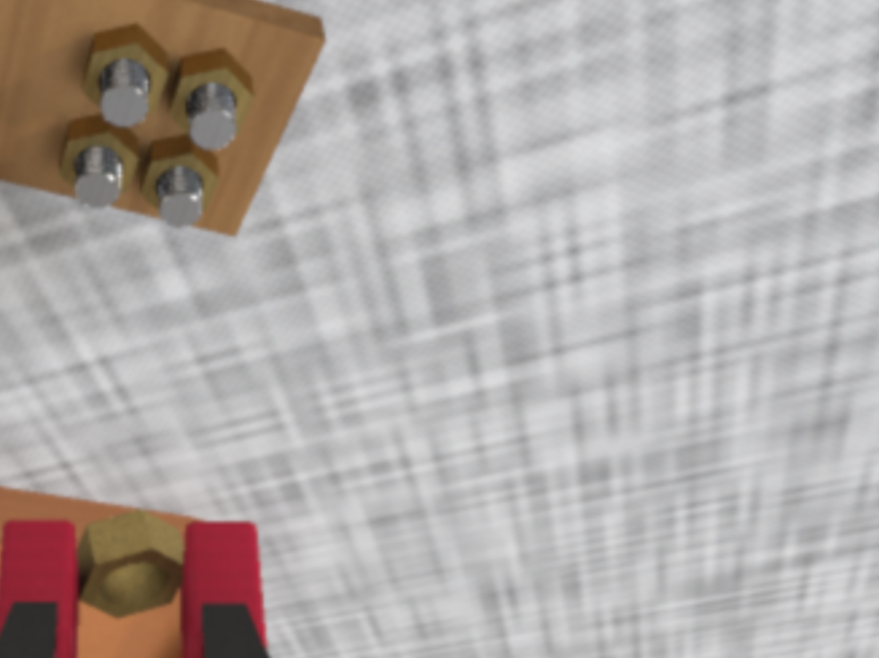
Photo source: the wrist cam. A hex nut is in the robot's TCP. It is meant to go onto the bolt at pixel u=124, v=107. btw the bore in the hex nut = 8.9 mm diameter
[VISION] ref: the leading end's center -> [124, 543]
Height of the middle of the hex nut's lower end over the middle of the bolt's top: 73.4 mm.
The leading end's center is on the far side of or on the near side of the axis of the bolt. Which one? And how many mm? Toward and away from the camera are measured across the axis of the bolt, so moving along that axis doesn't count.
Far side, 19 mm
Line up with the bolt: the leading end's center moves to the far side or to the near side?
Near side
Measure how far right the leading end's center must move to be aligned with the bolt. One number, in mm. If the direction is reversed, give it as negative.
-1
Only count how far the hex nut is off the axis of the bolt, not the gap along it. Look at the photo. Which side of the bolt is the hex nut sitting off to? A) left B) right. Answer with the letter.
B
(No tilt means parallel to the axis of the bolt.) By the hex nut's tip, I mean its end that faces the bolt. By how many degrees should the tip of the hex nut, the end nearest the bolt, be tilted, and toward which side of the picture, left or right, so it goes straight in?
11° to the right
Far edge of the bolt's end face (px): [124, 127]
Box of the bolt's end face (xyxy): [101, 85, 147, 127]
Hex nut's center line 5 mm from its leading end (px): [132, 573]
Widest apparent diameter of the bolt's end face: 47 px
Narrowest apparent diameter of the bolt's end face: 42 px
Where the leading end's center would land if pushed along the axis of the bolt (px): [128, 200]
